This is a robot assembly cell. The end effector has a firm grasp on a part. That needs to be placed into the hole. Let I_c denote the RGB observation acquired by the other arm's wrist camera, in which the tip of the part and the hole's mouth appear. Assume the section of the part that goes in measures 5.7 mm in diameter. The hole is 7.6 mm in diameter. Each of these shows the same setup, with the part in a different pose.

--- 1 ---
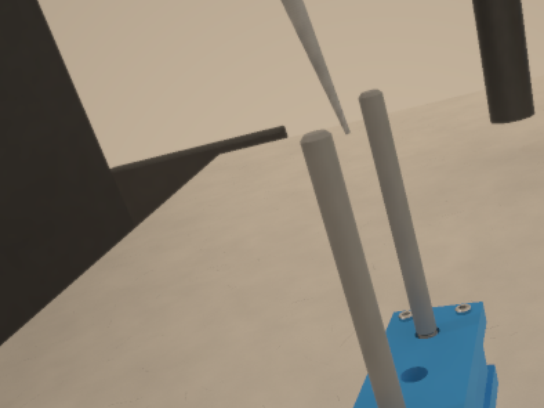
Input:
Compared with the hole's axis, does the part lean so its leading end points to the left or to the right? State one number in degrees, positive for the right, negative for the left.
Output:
8

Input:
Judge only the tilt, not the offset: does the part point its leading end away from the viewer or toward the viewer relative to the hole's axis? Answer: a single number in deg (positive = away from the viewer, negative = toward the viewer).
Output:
-4
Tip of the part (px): x=348, y=133
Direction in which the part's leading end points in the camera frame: [0.38, 0.86, 0.35]
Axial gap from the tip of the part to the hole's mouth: 65 mm

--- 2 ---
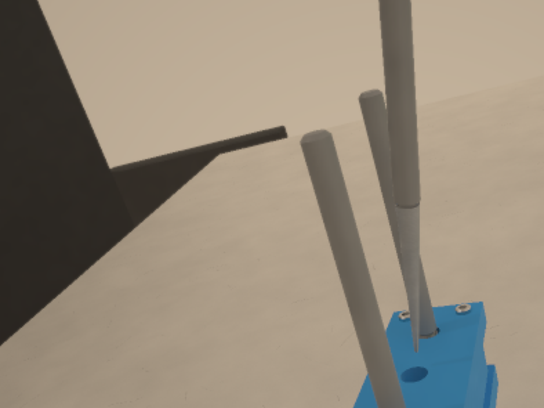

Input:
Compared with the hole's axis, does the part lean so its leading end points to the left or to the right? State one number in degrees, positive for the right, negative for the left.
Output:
-8

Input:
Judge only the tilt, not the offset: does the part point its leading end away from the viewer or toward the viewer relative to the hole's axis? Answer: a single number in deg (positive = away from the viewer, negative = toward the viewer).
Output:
8
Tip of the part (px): x=416, y=351
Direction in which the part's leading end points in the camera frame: [0.07, 0.83, 0.55]
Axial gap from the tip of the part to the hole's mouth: 5 mm

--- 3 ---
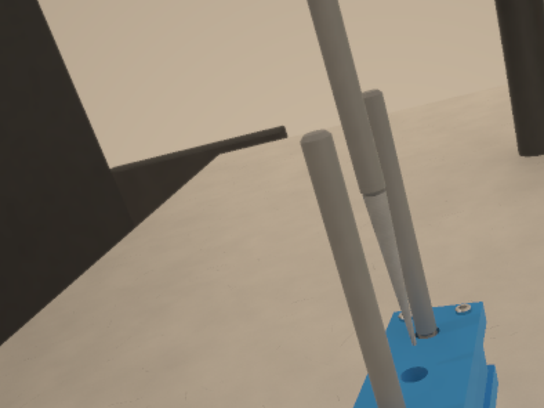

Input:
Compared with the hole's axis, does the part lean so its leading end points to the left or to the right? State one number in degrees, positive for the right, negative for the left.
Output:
1

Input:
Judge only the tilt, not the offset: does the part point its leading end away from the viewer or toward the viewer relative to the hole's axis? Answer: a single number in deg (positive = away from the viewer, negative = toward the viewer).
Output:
0
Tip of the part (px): x=414, y=344
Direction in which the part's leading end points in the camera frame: [0.24, 0.87, 0.43]
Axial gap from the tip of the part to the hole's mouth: 7 mm

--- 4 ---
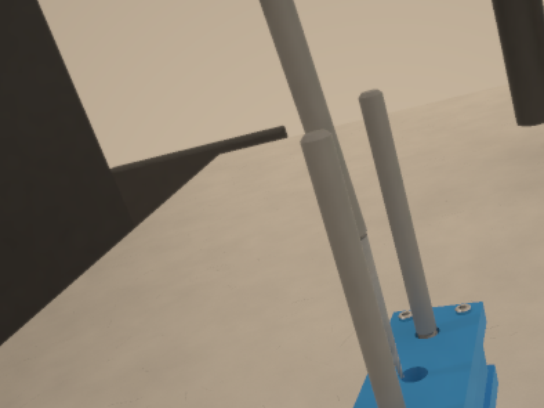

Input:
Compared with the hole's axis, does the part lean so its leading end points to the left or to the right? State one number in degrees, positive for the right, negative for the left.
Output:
3

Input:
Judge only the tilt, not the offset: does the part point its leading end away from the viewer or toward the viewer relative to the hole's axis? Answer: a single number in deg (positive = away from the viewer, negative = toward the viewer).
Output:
6
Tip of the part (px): x=401, y=377
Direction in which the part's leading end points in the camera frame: [0.26, 0.82, 0.51]
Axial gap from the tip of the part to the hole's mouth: 0 mm

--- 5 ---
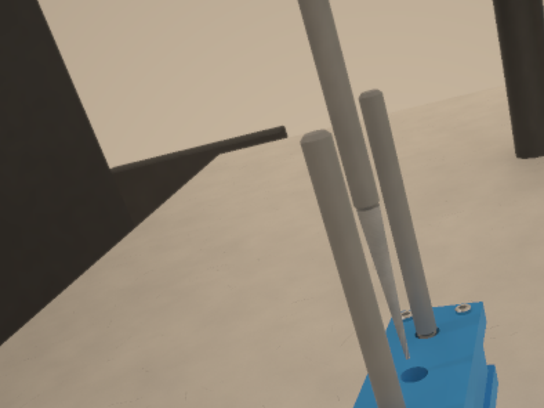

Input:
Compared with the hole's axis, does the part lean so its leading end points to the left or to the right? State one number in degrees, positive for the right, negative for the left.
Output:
0

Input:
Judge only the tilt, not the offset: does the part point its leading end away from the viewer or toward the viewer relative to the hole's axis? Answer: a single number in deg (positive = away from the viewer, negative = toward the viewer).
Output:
0
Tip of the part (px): x=407, y=358
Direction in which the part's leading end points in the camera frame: [0.23, 0.87, 0.43]
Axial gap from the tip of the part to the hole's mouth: 5 mm

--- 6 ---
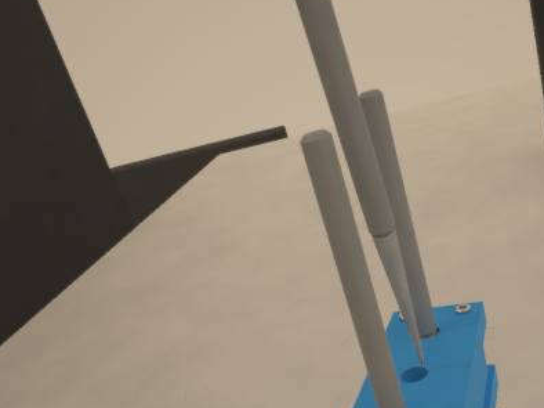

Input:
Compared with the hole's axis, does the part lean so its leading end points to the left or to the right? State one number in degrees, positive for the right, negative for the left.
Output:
2

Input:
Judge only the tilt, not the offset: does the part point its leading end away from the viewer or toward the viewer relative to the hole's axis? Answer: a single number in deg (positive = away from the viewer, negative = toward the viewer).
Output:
11
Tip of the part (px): x=423, y=364
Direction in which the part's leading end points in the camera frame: [0.25, 0.76, 0.60]
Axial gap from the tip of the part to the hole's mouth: 2 mm

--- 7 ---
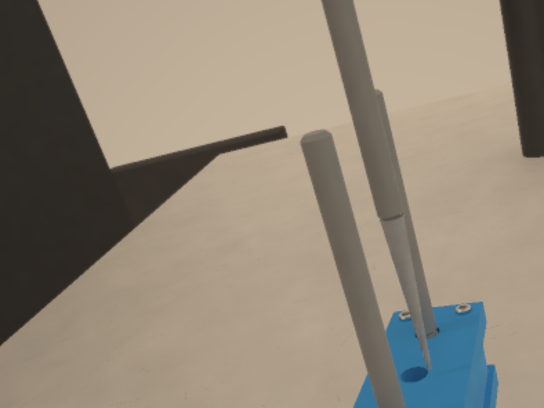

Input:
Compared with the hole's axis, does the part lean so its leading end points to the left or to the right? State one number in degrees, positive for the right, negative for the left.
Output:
0

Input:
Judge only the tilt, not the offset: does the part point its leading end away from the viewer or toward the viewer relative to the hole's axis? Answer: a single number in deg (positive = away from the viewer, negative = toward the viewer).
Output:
0
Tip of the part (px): x=429, y=368
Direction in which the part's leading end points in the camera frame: [0.23, 0.87, 0.43]
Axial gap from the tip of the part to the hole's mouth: 2 mm

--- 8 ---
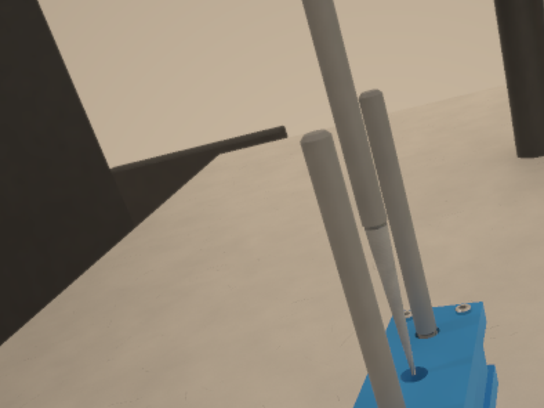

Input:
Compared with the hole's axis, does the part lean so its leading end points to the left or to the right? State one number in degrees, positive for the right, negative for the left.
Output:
0

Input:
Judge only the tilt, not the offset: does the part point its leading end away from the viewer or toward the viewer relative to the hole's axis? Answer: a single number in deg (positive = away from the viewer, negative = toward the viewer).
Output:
0
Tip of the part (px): x=413, y=374
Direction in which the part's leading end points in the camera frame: [0.23, 0.87, 0.43]
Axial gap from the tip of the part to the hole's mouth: 0 mm
